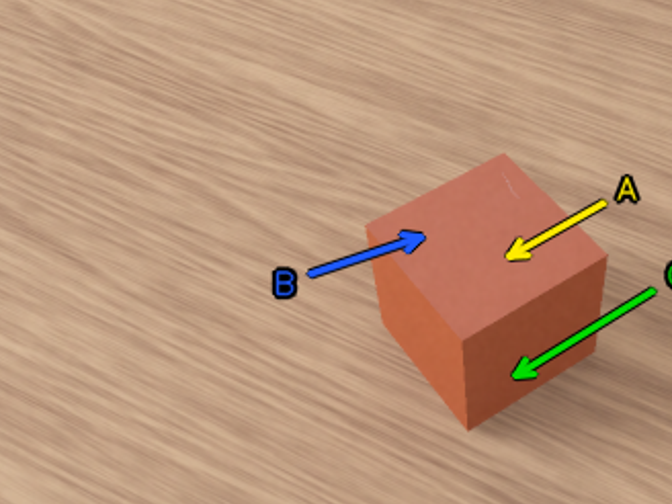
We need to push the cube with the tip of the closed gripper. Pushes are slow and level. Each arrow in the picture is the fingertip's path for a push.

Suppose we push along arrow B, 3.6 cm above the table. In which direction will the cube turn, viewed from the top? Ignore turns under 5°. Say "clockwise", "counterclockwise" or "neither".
clockwise

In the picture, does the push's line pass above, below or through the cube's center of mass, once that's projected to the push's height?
Above it

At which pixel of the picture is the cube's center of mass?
(486, 291)

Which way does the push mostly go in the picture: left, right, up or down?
right

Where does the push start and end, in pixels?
From (310, 273) to (420, 237)
